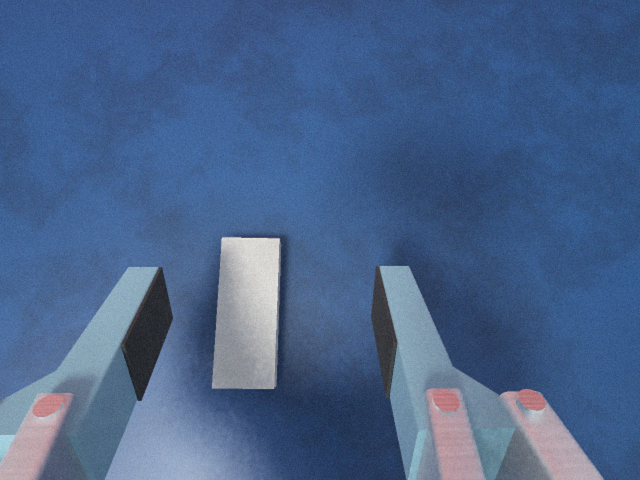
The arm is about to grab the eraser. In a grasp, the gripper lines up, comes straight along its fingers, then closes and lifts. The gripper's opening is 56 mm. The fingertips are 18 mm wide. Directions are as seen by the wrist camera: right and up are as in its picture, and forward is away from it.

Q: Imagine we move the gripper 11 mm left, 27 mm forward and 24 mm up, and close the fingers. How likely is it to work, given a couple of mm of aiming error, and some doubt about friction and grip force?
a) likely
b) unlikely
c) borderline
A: b
